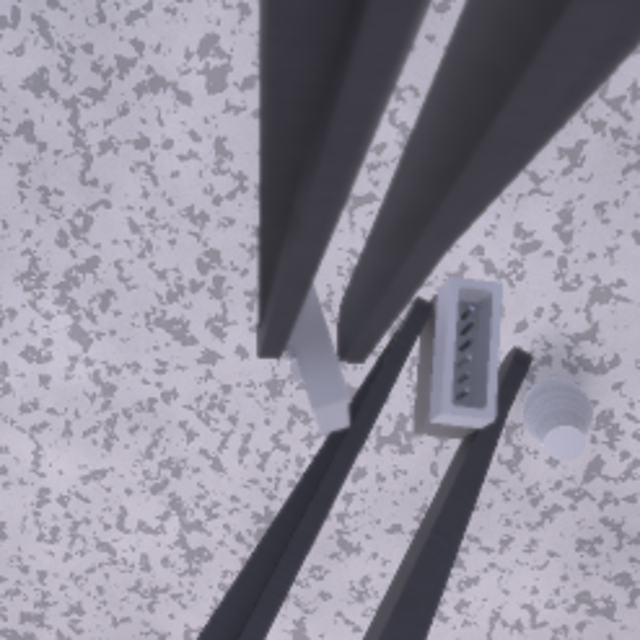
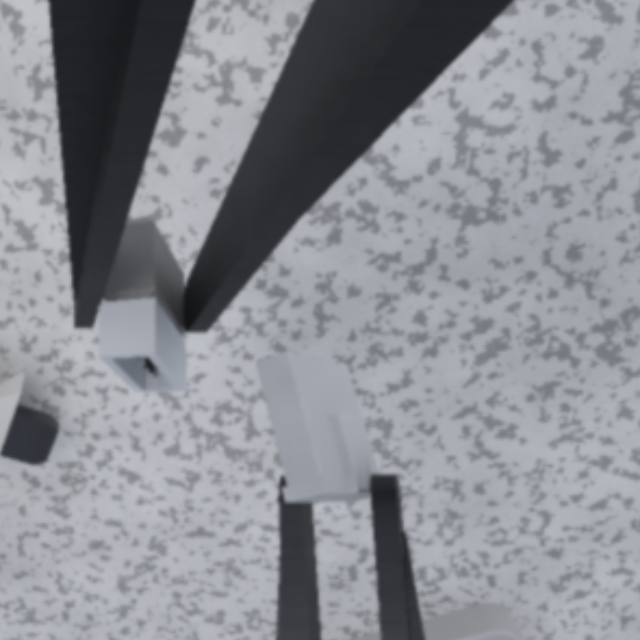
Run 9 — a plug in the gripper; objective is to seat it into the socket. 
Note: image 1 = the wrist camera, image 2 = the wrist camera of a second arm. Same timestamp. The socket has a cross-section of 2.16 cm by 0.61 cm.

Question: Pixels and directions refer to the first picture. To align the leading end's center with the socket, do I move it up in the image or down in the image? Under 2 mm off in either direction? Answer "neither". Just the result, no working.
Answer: Up
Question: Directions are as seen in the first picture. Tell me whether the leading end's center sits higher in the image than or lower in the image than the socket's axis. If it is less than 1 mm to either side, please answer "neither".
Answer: Lower
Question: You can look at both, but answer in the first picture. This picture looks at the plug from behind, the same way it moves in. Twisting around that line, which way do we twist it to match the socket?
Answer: Clockwise.
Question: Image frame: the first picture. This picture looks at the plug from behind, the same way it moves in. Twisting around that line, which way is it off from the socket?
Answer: Counterclockwise.
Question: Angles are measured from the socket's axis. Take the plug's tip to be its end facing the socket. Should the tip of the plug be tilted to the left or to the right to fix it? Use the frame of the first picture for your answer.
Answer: The tip should be tilted to the left.
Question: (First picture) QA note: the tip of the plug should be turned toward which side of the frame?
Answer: Left
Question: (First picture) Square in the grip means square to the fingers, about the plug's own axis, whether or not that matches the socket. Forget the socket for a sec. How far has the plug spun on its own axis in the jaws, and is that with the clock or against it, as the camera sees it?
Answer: 17.3 degrees against the clock
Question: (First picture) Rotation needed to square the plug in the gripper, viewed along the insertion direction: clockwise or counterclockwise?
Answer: Clockwise
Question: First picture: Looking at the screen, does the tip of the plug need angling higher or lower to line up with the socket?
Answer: Higher
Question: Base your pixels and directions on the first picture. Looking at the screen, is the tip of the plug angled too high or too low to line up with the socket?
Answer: Too low
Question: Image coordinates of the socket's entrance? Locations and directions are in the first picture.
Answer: [472, 347]
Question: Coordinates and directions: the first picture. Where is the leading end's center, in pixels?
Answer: [317, 373]
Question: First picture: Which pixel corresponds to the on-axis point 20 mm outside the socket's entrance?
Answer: [506, 317]
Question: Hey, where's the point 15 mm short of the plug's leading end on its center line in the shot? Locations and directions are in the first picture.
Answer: [312, 347]
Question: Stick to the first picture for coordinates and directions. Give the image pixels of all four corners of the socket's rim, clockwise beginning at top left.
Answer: [458, 286], [493, 290], [486, 409], [451, 405]
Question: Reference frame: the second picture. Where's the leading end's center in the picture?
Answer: [303, 362]
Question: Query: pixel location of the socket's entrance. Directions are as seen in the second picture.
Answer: [145, 374]
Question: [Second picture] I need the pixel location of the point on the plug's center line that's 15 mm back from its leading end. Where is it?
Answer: [329, 459]
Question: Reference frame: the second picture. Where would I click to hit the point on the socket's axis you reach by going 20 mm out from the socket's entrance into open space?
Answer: [145, 492]
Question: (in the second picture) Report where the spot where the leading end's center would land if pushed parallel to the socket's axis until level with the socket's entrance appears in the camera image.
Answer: [302, 350]
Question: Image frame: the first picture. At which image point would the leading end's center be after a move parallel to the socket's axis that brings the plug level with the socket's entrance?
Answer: [315, 375]
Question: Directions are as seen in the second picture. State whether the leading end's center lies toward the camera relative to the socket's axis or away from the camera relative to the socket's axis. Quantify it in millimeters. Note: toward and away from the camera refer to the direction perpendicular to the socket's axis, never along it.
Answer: Toward, 13 mm
